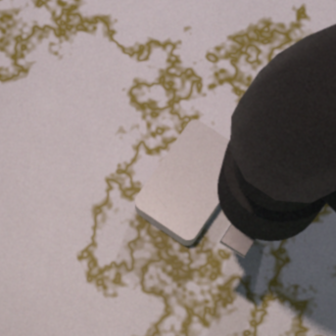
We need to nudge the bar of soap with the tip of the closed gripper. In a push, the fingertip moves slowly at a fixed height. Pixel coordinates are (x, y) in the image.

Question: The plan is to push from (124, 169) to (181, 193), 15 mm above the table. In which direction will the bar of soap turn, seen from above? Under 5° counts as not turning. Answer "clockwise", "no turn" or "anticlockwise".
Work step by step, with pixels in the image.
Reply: In the image, it goes mostly right.
The center of mass is at (191, 182).
The push's line passes below the center of mass.
Pushing right, below the center of mass, turns it counterclockwise.
Answer: anticlockwise
